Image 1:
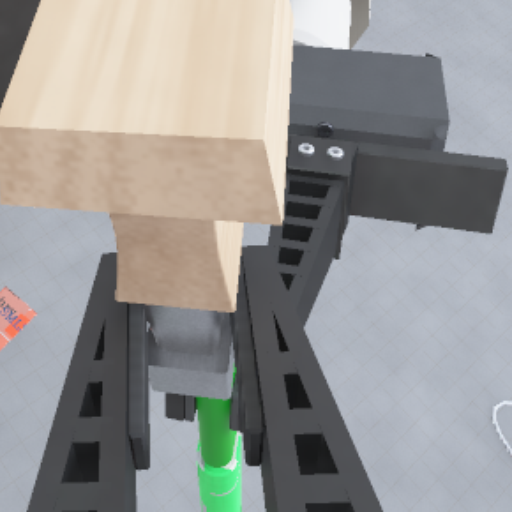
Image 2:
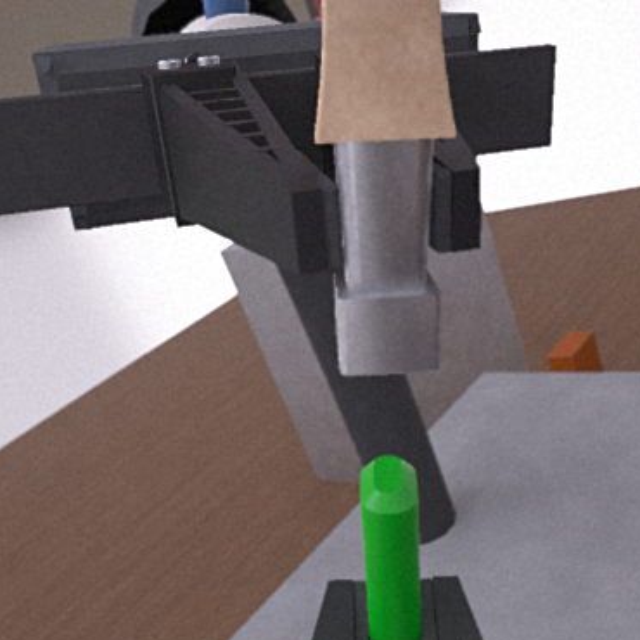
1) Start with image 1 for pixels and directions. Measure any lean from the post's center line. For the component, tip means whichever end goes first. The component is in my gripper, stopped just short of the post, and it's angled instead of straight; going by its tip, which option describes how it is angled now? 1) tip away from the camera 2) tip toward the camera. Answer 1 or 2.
1

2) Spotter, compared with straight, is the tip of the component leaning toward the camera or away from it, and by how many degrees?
Away from the camera, 4°

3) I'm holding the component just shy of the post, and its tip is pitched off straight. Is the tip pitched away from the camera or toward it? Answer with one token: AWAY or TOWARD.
AWAY

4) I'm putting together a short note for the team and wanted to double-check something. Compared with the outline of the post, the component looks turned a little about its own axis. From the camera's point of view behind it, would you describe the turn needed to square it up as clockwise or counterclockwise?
Clockwise

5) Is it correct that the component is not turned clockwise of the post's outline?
Yes

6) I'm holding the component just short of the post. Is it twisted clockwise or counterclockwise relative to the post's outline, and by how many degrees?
Counterclockwise, 4 degrees.

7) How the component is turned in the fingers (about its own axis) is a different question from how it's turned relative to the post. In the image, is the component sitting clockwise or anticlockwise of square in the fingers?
clockwise

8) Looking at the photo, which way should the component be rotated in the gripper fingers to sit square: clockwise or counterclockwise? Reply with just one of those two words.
counterclockwise

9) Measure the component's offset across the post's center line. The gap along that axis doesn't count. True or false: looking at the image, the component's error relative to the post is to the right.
False

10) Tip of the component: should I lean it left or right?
Left.

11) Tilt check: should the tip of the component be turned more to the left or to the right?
left

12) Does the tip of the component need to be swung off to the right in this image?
No.

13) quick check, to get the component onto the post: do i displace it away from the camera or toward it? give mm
away from the camera, 12.3 mm

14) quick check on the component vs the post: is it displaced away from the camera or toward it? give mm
toward the camera, 12.3 mm

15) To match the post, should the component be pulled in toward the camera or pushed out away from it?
Pushed out
